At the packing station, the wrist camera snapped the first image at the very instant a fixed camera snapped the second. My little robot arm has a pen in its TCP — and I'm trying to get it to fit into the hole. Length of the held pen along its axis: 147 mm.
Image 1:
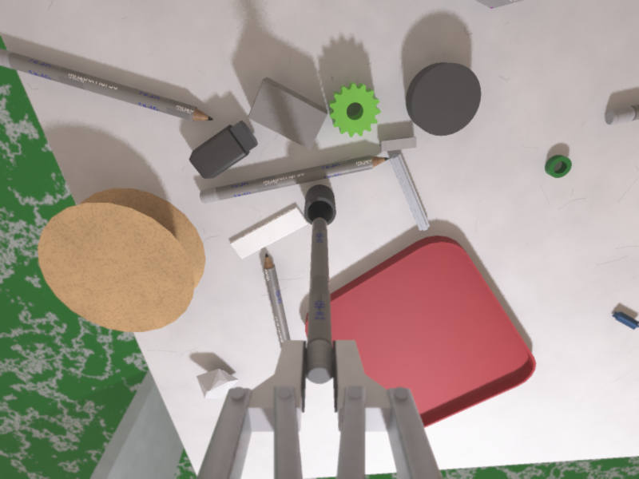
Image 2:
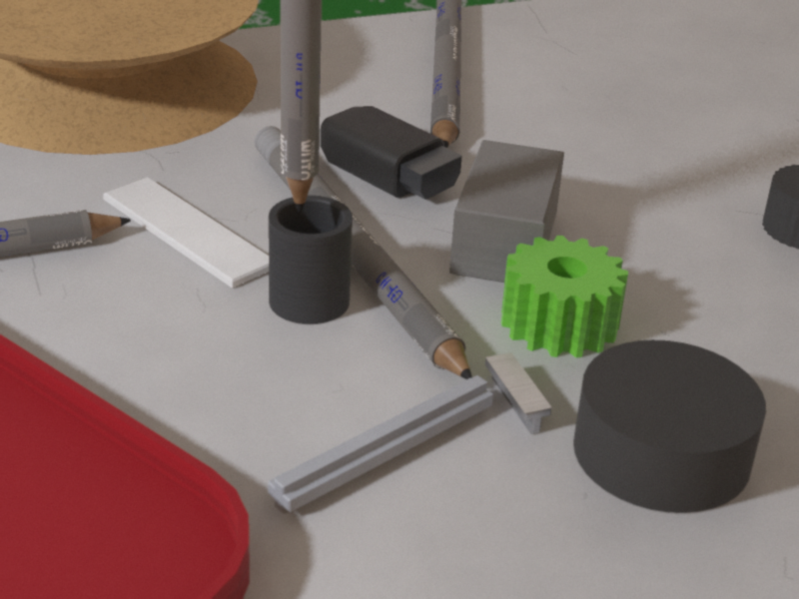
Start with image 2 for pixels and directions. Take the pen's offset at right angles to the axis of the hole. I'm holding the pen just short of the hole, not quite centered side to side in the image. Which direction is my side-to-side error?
Leftward.

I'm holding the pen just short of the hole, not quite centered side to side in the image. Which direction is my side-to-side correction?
Rightward.
